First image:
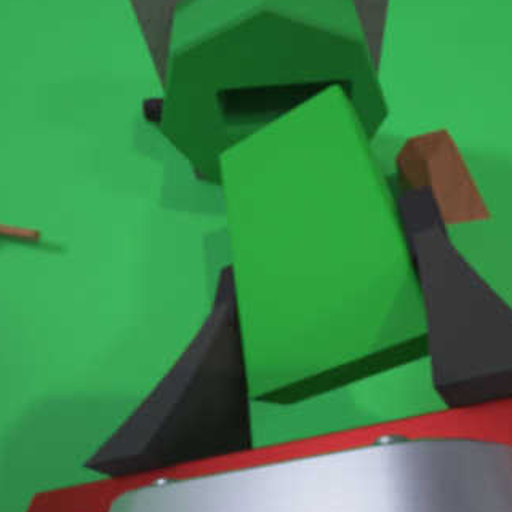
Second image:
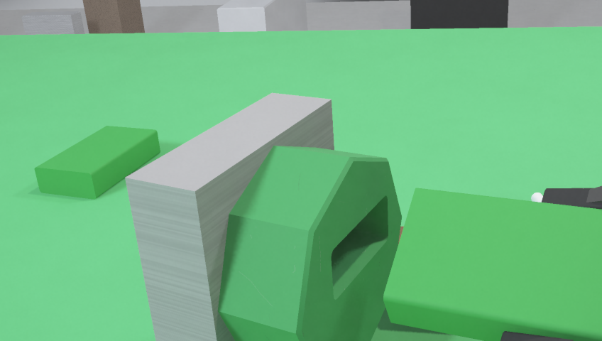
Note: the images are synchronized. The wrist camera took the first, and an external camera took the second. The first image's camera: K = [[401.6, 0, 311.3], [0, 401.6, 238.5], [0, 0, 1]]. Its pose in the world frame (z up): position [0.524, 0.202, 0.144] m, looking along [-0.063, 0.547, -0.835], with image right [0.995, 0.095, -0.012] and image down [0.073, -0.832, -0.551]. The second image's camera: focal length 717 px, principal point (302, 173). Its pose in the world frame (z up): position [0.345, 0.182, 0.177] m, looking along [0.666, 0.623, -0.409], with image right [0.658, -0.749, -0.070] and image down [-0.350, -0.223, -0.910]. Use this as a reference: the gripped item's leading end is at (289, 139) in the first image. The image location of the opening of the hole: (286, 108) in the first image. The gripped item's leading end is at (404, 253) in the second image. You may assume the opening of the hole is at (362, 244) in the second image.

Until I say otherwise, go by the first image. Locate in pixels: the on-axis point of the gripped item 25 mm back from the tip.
(306, 202)
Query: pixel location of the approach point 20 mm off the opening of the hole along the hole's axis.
(291, 152)
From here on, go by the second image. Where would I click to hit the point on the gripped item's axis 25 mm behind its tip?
(484, 266)
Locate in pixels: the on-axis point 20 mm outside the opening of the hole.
(420, 257)
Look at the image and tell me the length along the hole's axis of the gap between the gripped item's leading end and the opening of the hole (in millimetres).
14.6
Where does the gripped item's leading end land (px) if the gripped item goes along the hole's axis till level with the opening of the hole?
(361, 244)
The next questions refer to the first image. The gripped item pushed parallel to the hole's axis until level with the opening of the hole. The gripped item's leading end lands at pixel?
(285, 107)
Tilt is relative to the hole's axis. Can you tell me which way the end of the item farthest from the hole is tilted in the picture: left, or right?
Right
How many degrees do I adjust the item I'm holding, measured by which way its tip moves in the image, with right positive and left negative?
5.7°
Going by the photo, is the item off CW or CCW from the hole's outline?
It's off 27.9° CCW.
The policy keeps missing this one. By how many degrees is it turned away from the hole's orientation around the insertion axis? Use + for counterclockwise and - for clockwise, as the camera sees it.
27.9°
